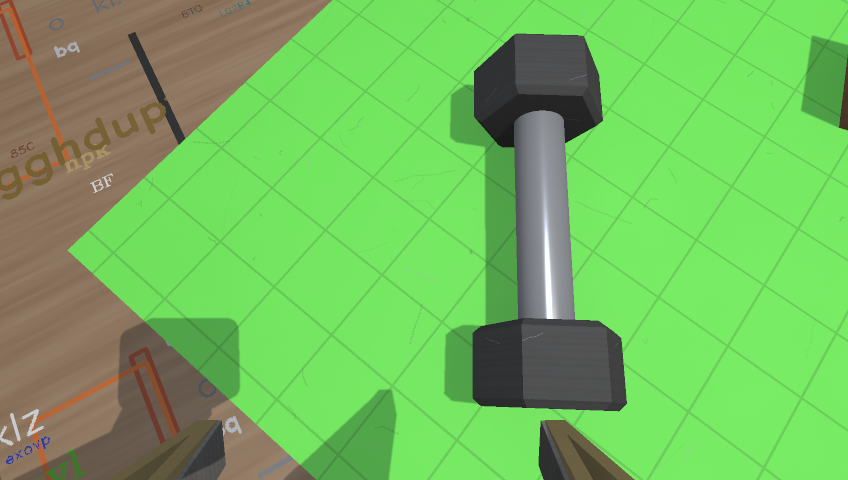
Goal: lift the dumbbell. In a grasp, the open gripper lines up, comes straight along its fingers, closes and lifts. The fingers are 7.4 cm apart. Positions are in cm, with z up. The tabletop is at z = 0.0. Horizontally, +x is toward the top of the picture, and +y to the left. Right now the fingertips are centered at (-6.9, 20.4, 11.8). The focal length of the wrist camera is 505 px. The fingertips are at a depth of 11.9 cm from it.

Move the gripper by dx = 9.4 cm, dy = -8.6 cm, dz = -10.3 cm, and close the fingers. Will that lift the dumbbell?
Yes.

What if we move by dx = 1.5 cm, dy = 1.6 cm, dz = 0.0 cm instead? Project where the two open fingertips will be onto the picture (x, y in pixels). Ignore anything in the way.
(165, 374) and (468, 374)

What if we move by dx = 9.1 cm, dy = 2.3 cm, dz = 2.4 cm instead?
(139, 49) and (440, 49)
